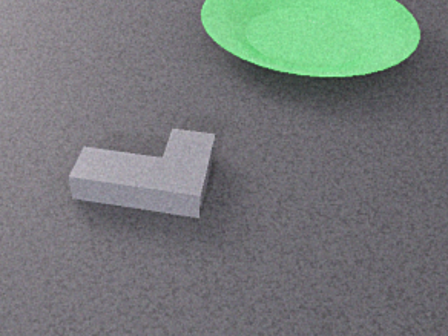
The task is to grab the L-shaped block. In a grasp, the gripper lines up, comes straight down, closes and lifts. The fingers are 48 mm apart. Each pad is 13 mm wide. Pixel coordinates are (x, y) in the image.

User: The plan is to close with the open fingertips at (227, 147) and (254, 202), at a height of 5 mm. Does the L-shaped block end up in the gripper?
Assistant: No
